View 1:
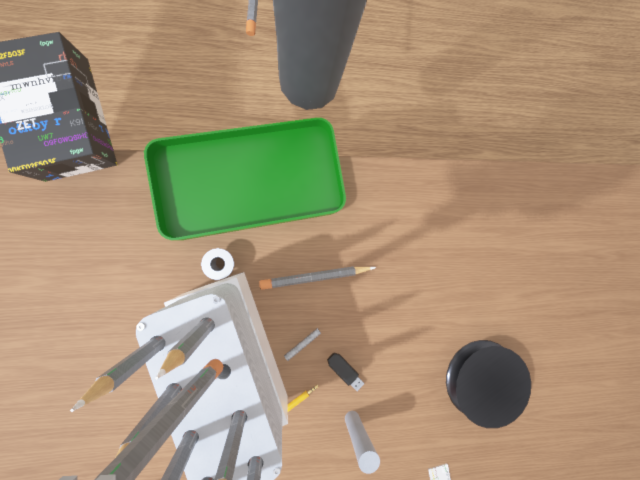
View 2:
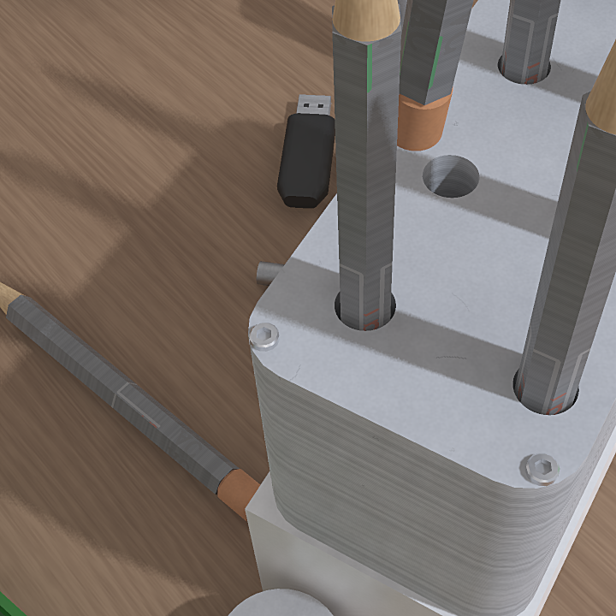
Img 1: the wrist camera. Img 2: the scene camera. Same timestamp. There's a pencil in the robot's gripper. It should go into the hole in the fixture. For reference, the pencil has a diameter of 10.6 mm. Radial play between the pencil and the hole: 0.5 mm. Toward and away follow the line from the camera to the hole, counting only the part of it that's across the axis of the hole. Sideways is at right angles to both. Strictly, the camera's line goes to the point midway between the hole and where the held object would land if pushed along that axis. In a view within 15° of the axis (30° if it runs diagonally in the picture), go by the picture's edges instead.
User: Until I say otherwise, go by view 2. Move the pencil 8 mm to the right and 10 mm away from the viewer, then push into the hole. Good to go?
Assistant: No. Tilt the pencil's rear end 6 degrees to the left and 5 degrees away from the viewer, pivoting on its leading end. Then make that move, and guide it straight in.
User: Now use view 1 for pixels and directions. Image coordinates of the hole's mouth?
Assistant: (223, 371)
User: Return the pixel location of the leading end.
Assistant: (215, 366)
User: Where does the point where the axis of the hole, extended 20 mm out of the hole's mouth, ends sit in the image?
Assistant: (217, 383)
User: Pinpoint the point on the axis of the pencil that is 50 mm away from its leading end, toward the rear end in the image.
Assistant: (182, 404)
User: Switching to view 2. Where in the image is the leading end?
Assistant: (412, 131)
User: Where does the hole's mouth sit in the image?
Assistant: (450, 176)
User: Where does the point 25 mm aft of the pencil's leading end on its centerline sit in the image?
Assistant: (433, 32)
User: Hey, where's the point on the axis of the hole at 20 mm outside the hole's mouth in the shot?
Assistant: (458, 104)
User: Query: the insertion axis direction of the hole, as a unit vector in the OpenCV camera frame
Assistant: [0.04, 0.57, 0.82]
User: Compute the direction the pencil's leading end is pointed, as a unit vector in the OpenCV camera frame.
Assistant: [-0.04, 0.49, 0.87]
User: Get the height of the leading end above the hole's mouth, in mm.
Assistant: 22 mm
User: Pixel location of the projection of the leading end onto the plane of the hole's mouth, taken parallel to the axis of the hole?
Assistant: (408, 210)
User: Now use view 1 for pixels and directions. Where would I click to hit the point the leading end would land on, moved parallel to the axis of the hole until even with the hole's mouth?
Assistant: (222, 354)
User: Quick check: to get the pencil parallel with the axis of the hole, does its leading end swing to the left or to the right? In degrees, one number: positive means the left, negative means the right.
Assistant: 6
